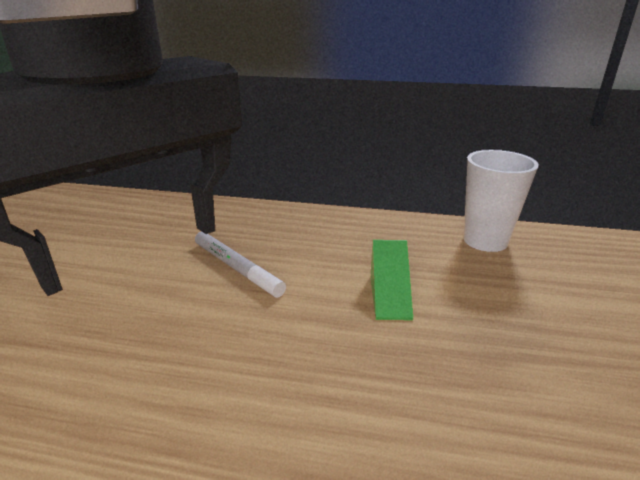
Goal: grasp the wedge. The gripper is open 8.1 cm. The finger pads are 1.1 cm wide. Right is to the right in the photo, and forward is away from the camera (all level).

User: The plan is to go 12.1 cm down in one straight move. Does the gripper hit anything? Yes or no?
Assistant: No
